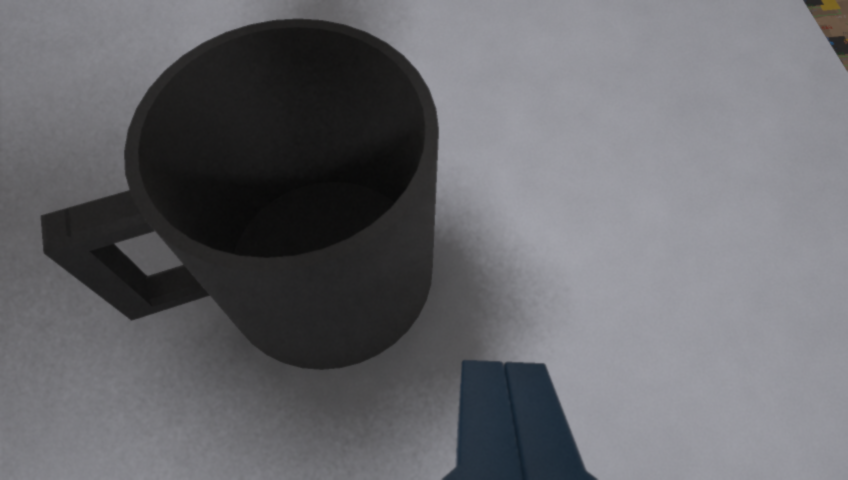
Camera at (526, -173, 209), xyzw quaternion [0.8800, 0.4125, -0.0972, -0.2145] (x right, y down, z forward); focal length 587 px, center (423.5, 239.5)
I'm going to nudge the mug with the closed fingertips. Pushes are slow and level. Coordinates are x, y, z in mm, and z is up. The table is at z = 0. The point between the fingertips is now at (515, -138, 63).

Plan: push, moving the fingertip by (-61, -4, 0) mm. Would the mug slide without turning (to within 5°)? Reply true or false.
true
